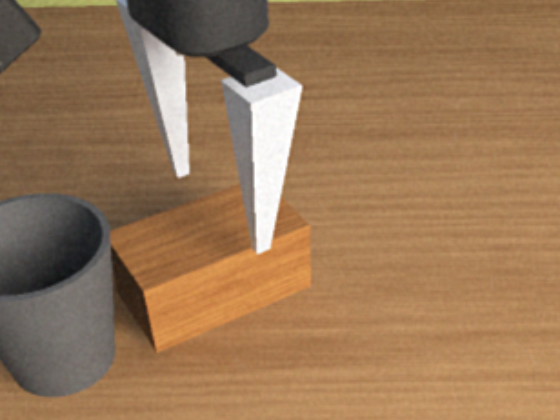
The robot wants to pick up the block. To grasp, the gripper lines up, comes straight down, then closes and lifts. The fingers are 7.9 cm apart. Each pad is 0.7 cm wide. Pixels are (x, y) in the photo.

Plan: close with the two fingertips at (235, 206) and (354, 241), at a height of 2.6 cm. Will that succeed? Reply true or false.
false
